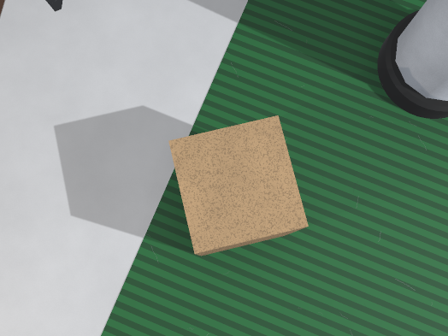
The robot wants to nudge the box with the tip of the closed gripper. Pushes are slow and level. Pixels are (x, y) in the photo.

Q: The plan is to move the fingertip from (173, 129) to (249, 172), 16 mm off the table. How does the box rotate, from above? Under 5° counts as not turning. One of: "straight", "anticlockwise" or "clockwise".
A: clockwise

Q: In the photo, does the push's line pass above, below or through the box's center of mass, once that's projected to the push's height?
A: Above it

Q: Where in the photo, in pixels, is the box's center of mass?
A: (234, 194)

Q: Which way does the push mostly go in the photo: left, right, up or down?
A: right
